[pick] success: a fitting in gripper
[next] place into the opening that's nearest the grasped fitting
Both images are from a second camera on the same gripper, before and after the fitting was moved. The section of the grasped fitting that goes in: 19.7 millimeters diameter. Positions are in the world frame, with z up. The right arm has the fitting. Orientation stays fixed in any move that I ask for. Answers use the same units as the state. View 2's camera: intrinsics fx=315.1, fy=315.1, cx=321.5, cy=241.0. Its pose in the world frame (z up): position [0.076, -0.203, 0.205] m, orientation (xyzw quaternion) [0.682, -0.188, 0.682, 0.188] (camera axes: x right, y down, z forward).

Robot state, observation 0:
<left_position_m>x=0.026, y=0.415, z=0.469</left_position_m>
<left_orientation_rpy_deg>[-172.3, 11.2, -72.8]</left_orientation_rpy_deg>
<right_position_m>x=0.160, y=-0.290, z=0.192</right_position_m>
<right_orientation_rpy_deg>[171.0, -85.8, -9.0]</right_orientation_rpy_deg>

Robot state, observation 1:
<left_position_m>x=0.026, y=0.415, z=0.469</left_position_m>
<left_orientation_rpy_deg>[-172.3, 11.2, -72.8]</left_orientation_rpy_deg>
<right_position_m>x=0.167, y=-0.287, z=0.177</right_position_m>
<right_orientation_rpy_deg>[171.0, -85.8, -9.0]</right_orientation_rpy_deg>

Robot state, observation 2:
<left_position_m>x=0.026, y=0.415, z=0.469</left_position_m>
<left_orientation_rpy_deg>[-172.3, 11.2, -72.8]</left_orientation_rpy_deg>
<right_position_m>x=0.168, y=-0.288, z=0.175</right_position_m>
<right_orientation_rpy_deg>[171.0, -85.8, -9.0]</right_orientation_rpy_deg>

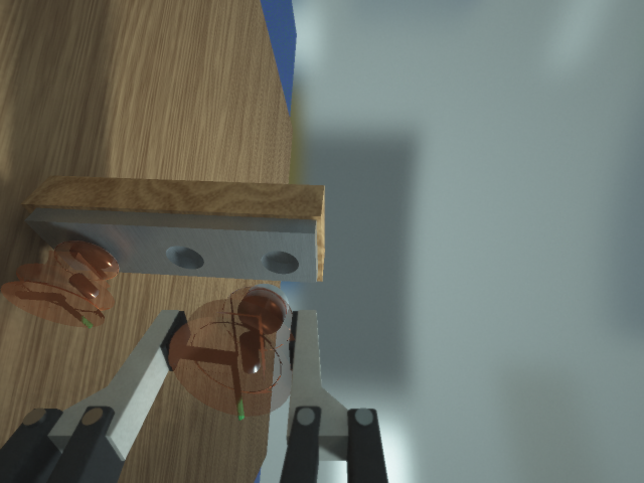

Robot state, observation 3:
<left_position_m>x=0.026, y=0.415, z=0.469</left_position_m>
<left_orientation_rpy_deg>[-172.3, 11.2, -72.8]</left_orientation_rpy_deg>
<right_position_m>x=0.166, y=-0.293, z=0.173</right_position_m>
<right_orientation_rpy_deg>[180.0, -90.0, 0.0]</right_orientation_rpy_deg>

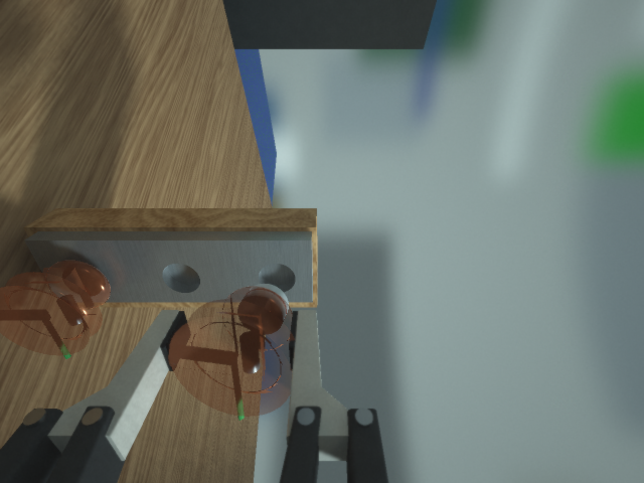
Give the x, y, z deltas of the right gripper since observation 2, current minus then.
x=-0.002, y=-0.005, z=-0.002
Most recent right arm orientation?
[180.0, -90.0, 0.0]
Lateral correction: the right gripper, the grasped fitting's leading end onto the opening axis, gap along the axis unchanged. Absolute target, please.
x=0.166, y=-0.302, z=0.173
